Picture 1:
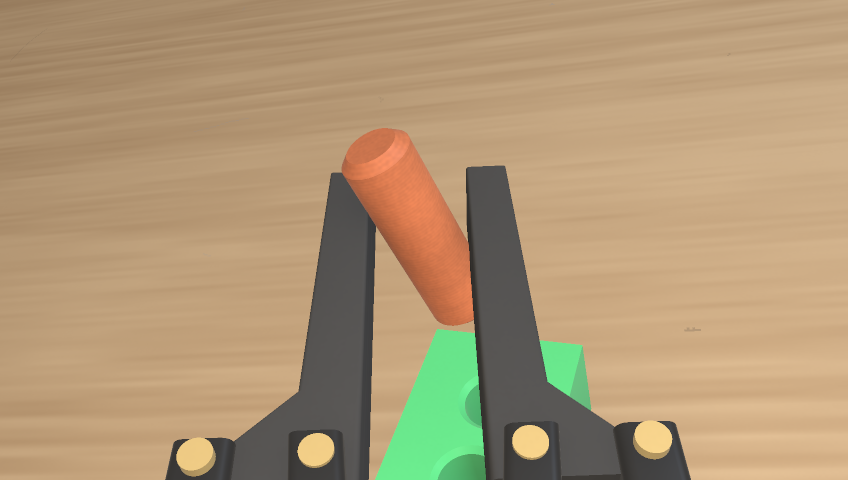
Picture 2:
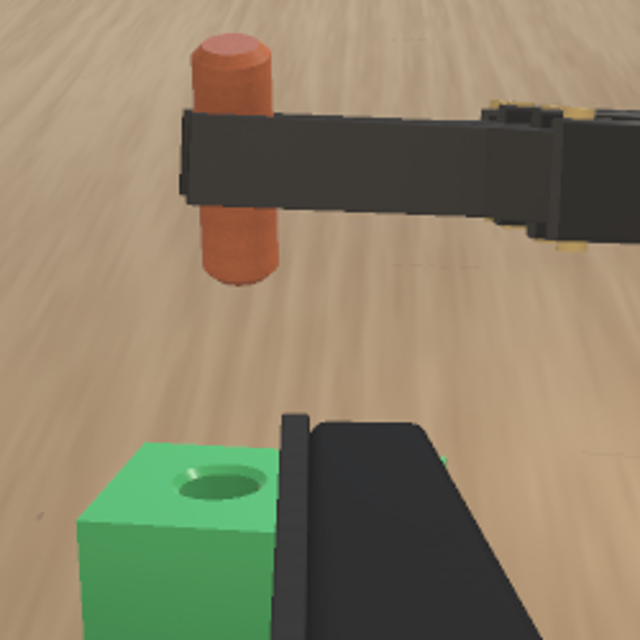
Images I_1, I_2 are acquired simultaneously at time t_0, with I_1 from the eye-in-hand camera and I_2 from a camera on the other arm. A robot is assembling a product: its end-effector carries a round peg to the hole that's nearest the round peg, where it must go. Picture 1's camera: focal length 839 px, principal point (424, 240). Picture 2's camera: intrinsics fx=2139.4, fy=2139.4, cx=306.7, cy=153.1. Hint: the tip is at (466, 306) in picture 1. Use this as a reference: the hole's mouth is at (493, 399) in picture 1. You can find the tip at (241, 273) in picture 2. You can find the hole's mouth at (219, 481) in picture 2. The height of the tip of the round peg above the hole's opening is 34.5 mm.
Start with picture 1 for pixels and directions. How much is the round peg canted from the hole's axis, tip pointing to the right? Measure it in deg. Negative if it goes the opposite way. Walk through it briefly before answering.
Tip at (466, 306)
30 mm back along its center line: (395, 187)
If it were straight, that would be at (432, 178)
The difference has a component of 38.8 px to the left
At about 6.17 px/mm, that's 38.8 / 6.17 = 6.3 mm
Its rear end leans asin(6.3 / 30) = 12° that way, so its tip points to the right
Answer: 12
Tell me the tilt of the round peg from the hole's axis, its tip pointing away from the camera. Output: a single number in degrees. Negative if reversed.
-2
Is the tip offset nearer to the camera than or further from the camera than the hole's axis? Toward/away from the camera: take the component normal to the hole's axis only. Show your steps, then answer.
Picture 1: tip at (466, 306), hole at (493, 399)
Picture 2: tip at (241, 273), hole at (219, 481)
Let g be the gap along the axis, d the offset away from picture 1's camera, and s the offset to the right in picture 1
s ≈ -0.6 mm
In picture 1 it looks 17.5 mm out along the axis: 0.62 g + 0.78 d = 17.5
In picture 2 it looks 32.2 mm out along the axis: 0.93 g - 0.06 d + 0.36 s = 32.2
Solving: g = 34.5 mm, d = -5.0 mm
Answer: nearer
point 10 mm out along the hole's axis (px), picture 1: (485, 369)
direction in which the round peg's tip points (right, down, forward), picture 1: [0.42, 0.69, 0.59]
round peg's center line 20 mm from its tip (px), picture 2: (235, 158)
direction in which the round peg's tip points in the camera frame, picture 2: [0.03, 0.91, 0.42]
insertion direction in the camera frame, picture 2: [0.04, 0.97, 0.22]
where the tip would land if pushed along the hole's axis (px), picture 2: (250, 479)
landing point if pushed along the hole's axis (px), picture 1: (495, 418)
